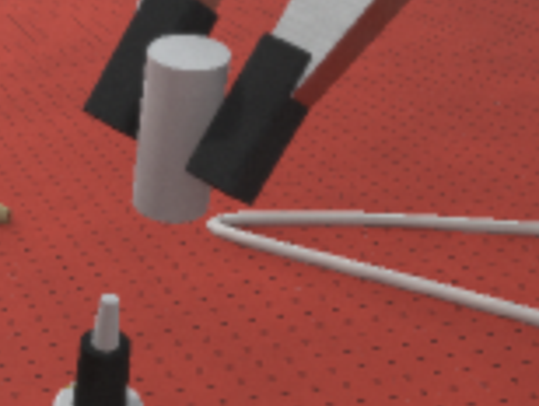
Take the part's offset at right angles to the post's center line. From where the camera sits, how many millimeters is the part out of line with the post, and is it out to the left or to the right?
9 mm, to the right

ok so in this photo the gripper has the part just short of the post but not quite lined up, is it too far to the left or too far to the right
too far to the right

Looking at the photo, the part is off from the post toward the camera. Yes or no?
No

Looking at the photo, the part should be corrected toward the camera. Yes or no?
Yes

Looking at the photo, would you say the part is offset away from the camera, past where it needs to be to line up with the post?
Yes
